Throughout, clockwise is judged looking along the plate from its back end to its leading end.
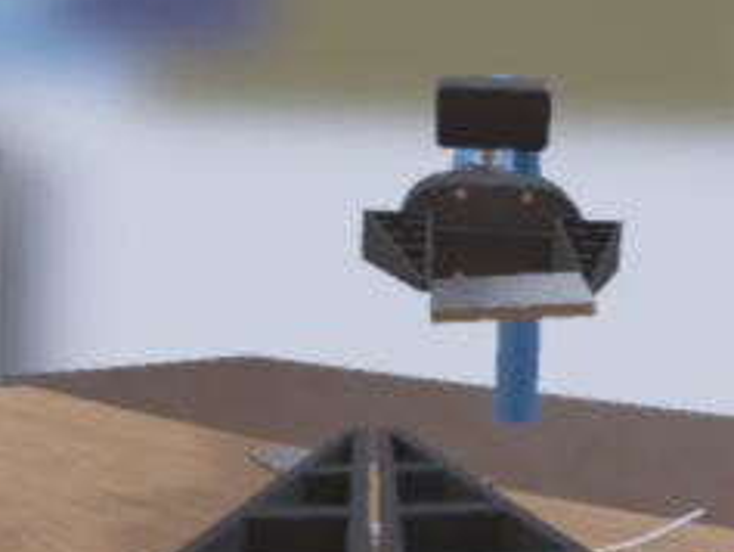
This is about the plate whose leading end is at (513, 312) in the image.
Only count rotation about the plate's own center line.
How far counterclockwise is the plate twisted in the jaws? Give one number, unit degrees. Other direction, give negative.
-5.5
